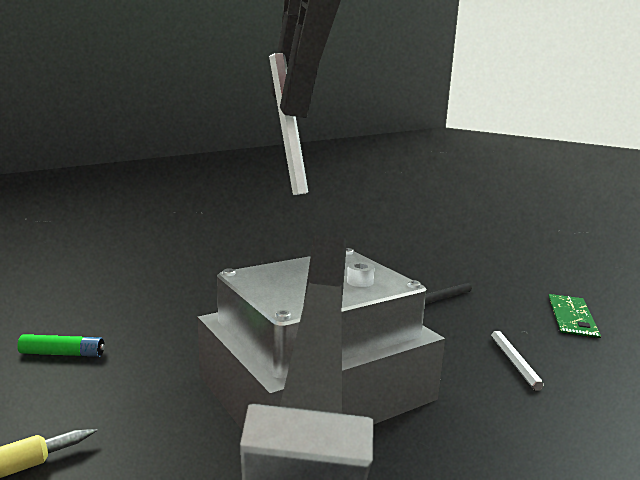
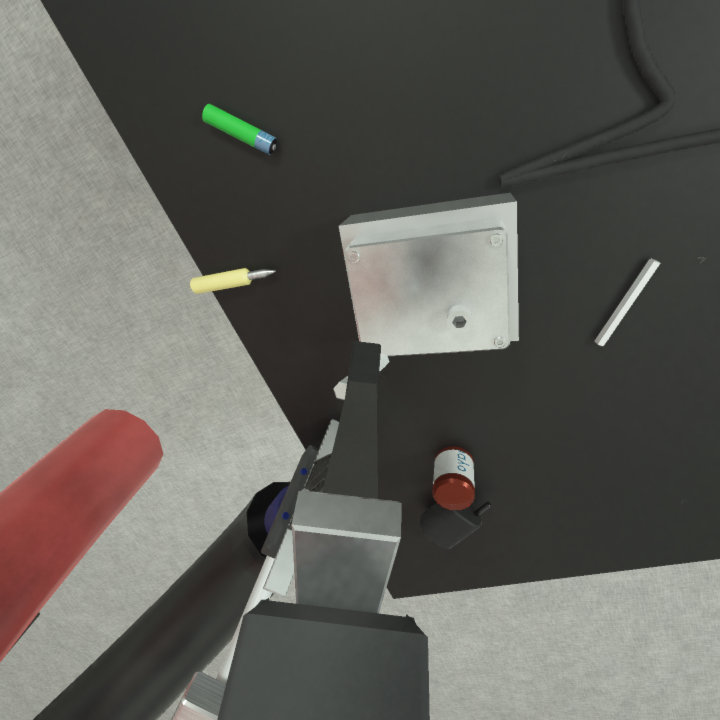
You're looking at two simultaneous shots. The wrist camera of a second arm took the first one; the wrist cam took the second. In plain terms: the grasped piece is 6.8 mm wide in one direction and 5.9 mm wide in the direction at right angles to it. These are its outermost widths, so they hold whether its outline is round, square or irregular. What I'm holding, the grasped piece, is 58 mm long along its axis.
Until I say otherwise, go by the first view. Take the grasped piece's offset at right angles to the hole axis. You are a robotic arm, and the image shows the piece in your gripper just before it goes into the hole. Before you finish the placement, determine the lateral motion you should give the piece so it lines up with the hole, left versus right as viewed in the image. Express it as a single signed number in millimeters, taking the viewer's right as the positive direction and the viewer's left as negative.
+28.6 mm

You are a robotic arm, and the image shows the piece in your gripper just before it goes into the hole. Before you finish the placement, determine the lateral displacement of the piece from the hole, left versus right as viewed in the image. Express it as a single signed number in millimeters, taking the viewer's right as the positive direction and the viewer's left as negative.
-28.6 mm

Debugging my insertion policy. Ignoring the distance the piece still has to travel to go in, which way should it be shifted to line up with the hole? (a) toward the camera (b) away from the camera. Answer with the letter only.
b

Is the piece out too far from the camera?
No

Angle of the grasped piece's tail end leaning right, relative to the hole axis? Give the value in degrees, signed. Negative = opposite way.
-12

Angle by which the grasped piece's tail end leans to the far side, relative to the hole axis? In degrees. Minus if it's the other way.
12

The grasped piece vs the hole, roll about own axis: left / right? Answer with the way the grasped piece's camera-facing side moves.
Left

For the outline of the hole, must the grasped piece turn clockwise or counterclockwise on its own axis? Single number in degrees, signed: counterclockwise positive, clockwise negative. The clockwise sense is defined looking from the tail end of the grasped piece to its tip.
16
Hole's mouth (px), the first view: (361,266)
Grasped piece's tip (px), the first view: (300,194)
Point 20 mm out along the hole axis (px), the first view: (363,226)
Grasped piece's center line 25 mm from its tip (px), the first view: (290,134)
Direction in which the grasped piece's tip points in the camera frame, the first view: [0.16, 0.98, 0.11]
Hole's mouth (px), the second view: (459,322)
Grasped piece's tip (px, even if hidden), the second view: (382,359)
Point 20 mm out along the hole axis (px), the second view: (459,337)
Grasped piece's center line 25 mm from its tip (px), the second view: (368,371)
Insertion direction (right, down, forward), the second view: [0.19, -0.45, 0.87]
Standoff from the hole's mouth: 38.4 mm
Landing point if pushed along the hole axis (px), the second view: (393,327)
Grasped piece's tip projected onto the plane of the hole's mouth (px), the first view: (298,278)
